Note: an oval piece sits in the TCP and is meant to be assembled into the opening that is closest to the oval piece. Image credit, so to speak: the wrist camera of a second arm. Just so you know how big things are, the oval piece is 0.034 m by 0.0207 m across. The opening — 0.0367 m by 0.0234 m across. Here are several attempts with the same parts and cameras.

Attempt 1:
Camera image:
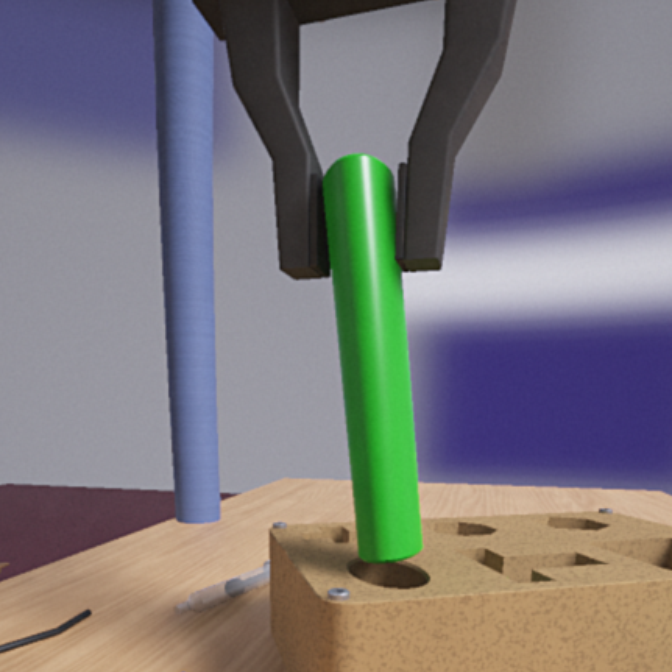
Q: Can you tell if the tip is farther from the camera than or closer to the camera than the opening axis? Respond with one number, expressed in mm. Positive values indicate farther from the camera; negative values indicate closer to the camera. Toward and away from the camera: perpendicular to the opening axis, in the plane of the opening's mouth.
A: 2.1
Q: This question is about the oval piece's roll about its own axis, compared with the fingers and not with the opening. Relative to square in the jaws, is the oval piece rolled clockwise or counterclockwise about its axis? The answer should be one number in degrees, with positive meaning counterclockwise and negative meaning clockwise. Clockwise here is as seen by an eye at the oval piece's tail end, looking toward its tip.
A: 0
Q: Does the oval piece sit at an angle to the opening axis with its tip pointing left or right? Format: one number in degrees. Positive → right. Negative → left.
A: 7
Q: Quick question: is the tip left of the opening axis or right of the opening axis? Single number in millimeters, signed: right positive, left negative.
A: 1.3

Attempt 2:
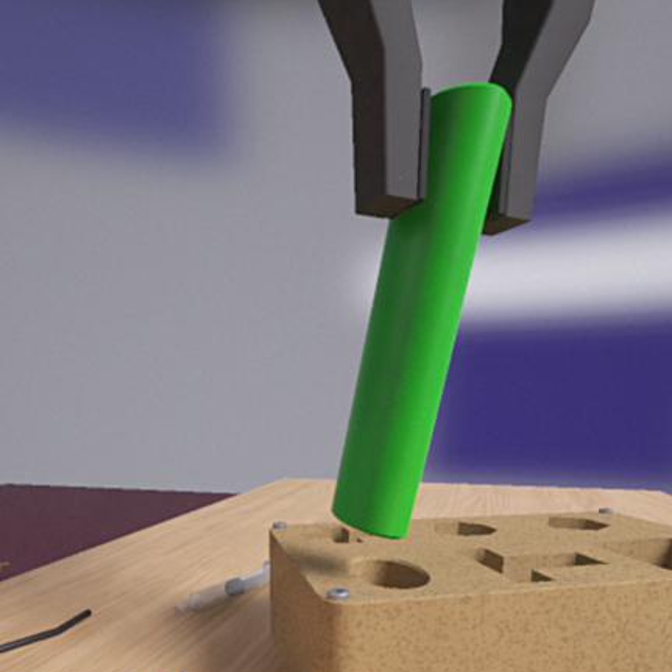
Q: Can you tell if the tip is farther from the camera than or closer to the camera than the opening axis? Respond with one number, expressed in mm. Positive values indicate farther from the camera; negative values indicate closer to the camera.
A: -3.1
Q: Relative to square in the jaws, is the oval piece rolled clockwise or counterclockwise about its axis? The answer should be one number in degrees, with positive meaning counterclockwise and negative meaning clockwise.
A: 0
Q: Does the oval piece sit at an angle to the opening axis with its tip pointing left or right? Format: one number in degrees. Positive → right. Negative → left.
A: -11
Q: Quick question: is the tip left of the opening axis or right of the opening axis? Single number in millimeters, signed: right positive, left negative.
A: -6.9

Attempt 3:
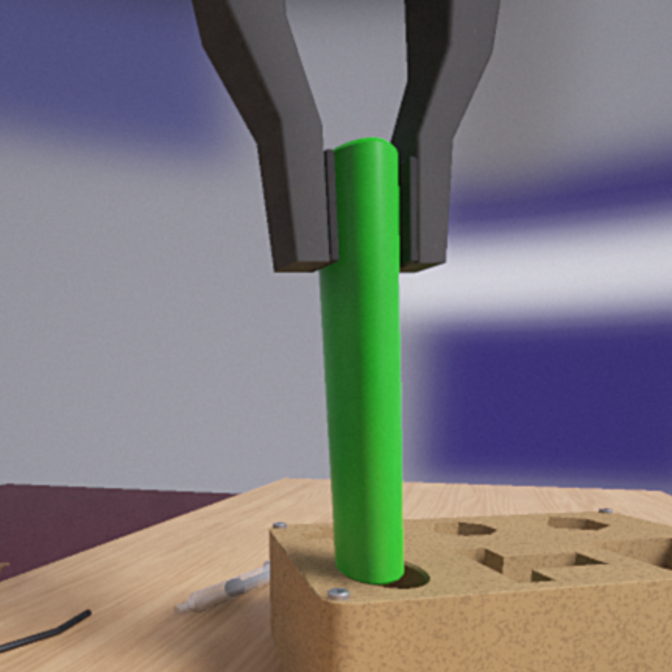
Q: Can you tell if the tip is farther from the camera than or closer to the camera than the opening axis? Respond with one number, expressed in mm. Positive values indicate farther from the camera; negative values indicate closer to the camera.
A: -2.5
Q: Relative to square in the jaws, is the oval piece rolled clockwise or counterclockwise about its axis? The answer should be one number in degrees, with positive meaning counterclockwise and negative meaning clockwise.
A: -13
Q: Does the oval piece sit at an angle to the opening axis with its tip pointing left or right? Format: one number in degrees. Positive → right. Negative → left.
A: 3
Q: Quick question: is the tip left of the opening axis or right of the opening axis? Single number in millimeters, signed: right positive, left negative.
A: -5.9

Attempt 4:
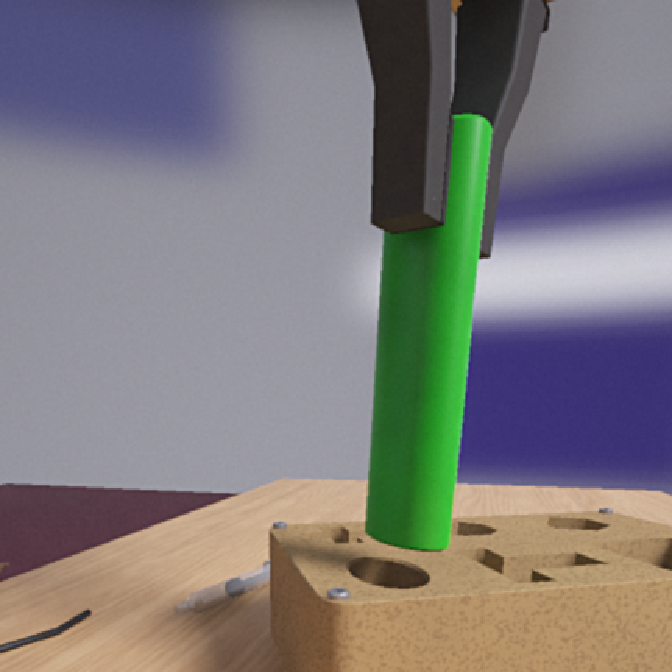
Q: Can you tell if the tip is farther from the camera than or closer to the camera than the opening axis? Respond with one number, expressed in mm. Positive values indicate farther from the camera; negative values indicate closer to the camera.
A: 2.1
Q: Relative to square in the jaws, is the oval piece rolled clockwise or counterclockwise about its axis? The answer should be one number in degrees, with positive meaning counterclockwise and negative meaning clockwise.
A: -22
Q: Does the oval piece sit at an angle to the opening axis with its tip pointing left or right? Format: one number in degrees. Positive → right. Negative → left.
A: -2
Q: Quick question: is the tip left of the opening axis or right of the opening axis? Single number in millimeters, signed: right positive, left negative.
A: 5.4
